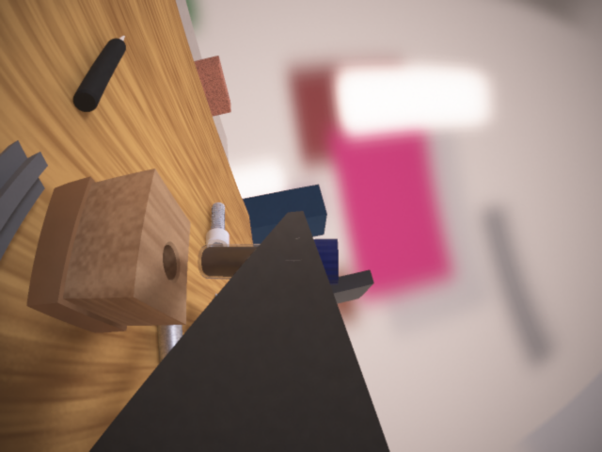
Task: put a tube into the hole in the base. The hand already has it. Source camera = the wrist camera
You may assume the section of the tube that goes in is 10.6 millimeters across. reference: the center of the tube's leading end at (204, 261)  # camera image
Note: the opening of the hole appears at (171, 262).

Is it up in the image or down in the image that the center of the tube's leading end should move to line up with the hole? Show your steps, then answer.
Leading end at (204, 261), hole at (171, 262)
Gap along the axis ≈ 11.3 mm
Pushed straight in, it lands at (171, 264)
Its miss has a component of 2.5 px down in the image
Scale that way ≈ 3.14 px/mm
Offset = 2.5 / 3.14 = 0.8 mm
Final answer: Up
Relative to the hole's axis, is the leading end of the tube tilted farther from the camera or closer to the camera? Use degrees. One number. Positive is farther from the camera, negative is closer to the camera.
6
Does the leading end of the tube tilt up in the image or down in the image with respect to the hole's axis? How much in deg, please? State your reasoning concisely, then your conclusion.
Leading end at (204, 261)
30 mm back along its center line: (301, 262)
If it were straight, that would be at (300, 250)
The difference has a component of 11.5 px down in the image
At about 3.41 px/mm, that's 11.5 / 3.41 = 3.4 mm
Its tail end leans asin(3.4 / 30) = 7° that way, so its leading end points up in the image
Final answer: Up, 7 deg
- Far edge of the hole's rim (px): (178, 261)
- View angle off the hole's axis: 65 deg
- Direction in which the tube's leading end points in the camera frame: [-1.00, 0.02, 0.08]
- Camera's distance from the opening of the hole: 9.4 cm
